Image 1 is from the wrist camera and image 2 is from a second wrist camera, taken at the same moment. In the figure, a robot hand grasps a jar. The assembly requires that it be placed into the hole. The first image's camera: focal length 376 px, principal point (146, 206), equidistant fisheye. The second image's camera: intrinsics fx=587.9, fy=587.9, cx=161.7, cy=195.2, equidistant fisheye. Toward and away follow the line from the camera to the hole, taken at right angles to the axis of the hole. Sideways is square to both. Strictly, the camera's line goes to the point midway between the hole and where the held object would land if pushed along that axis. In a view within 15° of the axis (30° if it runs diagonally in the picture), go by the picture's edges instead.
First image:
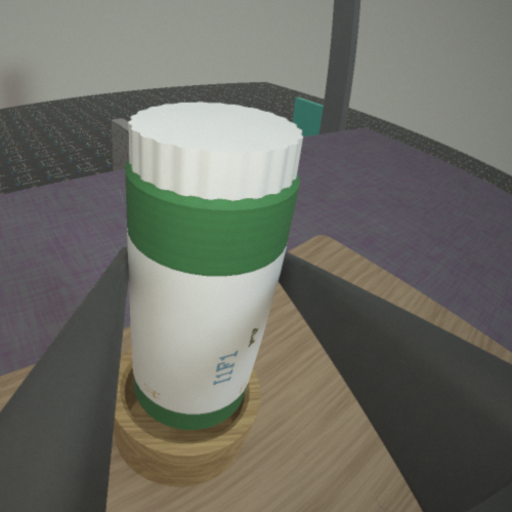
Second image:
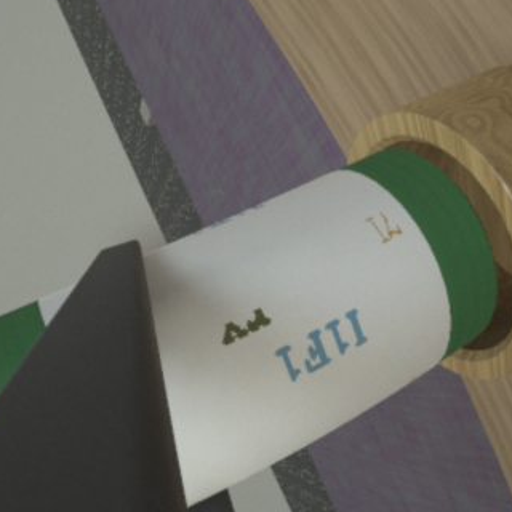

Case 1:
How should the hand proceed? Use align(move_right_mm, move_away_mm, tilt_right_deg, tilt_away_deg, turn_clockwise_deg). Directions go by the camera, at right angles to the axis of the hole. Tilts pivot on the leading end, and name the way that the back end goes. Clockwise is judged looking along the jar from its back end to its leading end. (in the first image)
align(-1.6, -1.6, 0, 0, 0)
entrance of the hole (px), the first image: (185, 386)
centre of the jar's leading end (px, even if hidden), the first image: (189, 384)
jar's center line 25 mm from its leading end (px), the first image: (193, 352)
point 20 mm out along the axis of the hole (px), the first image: (188, 361)
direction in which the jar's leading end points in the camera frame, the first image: [0.00, 0.88, 0.48]
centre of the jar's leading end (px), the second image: (424, 245)
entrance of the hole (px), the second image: (430, 252)
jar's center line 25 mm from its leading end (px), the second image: (346, 289)
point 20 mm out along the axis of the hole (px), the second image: (368, 287)
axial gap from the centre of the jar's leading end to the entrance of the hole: 0 mm
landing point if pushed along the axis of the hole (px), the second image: (425, 245)
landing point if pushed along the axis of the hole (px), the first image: (189, 384)
